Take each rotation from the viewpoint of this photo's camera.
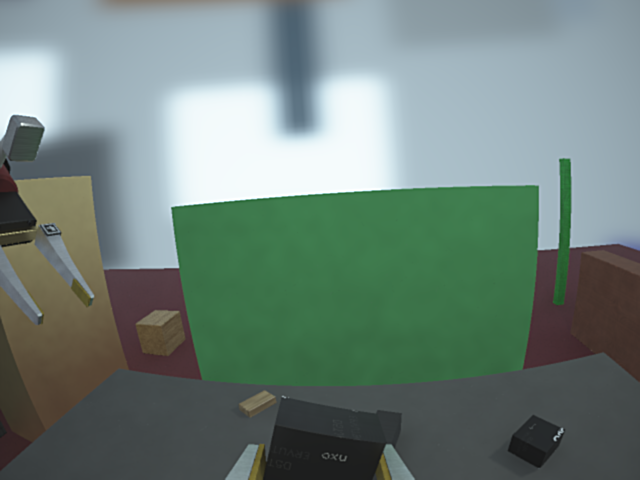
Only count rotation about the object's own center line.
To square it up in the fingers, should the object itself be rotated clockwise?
No
